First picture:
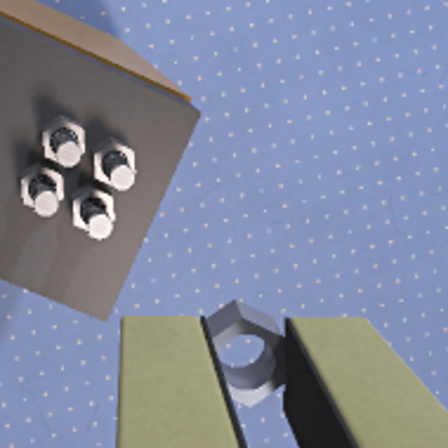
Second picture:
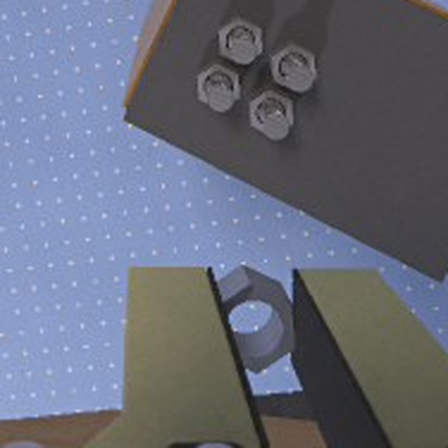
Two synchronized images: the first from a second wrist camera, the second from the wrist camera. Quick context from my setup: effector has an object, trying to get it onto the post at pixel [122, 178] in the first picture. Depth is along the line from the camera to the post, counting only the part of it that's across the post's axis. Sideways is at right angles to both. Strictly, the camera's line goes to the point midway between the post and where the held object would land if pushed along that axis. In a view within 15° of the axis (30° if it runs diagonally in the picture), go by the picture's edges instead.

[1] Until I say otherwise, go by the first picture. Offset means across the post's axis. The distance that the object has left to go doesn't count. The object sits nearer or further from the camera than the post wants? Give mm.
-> Nearer, 3.3 mm.
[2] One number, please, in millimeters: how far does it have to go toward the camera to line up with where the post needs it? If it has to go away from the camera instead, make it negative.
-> -3.3 mm
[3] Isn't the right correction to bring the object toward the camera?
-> No
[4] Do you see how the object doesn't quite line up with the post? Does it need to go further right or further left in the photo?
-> It needs to go further left.
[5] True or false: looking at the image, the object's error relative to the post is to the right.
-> True
